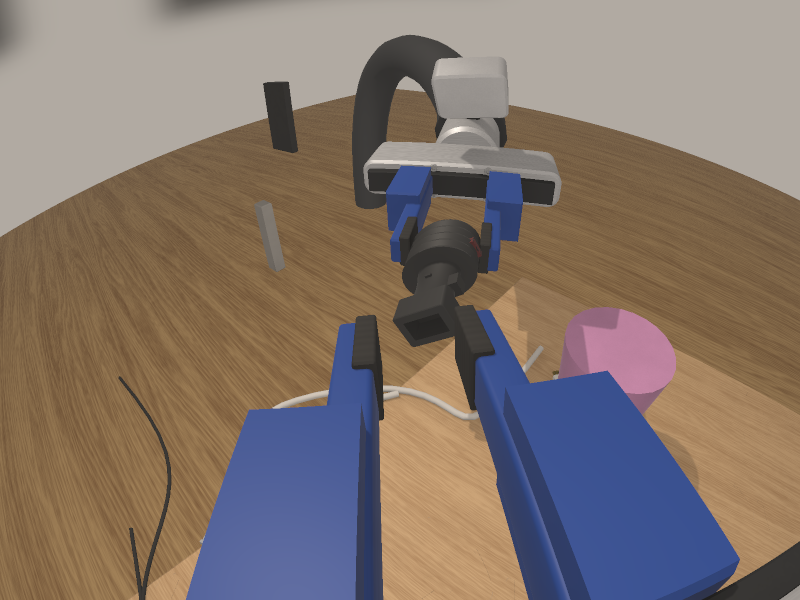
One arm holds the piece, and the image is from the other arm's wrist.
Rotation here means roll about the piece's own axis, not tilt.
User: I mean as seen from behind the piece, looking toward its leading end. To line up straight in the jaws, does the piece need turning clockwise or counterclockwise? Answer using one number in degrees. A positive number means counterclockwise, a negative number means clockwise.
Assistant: 29
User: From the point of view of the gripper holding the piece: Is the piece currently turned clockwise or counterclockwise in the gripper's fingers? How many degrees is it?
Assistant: Clockwise, 29 degrees
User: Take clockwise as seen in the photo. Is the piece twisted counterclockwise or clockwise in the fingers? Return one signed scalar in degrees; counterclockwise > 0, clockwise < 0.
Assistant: 29
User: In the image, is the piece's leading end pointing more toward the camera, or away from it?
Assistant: Toward
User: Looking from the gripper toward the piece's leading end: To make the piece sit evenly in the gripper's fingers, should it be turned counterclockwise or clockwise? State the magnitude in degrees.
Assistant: Counterclockwise, 29 degrees
